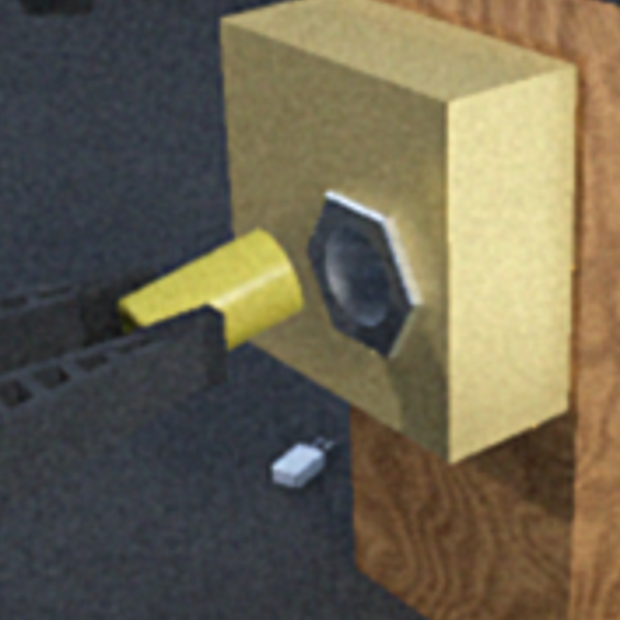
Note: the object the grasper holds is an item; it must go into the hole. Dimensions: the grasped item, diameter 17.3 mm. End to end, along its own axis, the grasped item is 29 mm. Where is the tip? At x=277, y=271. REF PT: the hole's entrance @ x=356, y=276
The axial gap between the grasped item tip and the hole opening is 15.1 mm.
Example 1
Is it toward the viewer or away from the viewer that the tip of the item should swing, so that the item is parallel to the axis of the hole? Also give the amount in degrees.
13° away
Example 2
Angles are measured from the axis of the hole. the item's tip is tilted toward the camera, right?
yes
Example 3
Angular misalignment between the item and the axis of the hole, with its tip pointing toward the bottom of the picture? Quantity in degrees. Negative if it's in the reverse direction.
-8
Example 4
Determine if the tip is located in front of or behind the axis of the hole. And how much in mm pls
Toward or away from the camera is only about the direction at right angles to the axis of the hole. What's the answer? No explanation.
1.8 mm behind
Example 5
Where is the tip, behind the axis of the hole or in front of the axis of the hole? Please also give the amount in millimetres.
1.8 mm behind
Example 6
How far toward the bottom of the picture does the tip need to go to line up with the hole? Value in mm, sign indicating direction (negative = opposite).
+6.0
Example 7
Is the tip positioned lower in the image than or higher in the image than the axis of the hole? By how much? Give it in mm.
6.0 mm higher
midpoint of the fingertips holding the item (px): x=184, y=318
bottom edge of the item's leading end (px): x=298, y=312
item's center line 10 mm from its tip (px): x=231, y=295
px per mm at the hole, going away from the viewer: 2.9
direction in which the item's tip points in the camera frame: [0.82, -0.46, 0.33]
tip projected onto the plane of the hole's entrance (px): x=341, y=248
